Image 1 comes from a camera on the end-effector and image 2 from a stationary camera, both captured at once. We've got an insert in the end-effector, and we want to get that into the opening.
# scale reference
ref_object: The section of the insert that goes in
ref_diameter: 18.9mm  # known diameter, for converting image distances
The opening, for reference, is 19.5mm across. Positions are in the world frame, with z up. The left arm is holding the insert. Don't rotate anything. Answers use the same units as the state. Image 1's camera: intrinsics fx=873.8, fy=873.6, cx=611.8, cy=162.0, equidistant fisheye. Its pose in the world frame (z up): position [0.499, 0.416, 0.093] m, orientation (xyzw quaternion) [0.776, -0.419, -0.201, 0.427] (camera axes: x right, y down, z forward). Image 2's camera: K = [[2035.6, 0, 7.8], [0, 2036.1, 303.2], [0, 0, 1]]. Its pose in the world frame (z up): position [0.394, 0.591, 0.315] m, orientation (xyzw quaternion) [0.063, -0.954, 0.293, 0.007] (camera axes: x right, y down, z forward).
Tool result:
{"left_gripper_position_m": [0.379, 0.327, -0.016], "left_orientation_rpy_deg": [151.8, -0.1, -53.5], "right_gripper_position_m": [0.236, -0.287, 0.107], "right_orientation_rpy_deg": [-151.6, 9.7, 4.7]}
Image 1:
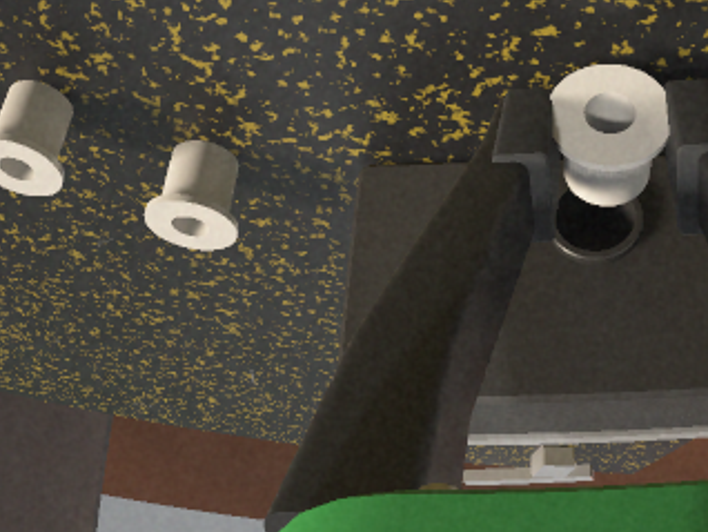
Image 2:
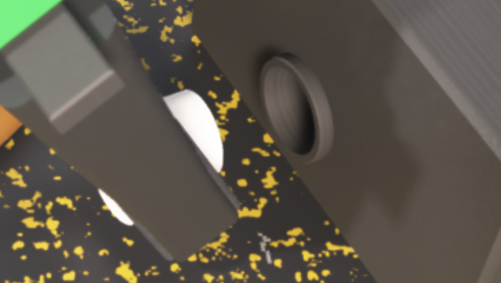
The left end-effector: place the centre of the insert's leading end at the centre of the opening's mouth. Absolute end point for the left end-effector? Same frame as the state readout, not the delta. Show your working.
Now at [0.379, 0.327, -0.016]
Move by [-0.018, -0.009, 0.000]
x: 0.379 - 0.018 = 0.361
y: 0.327 - 0.009 = 0.318
z: -0.016 + 0.000 = -0.016
Answer: [0.361, 0.318, -0.016]
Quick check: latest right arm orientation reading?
[-151.6, 9.7, 4.7]
